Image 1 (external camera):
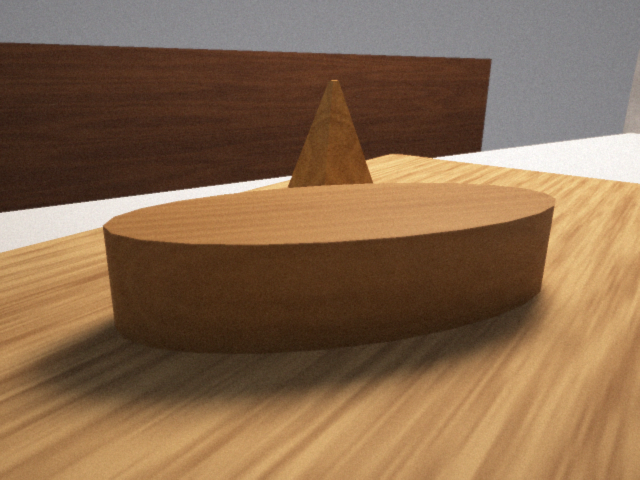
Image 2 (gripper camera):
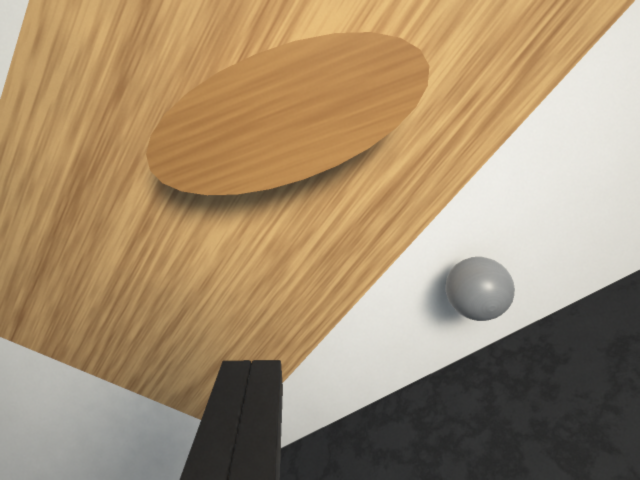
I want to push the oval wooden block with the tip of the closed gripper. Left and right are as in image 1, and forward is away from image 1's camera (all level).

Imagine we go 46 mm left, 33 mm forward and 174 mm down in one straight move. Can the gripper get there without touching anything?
No
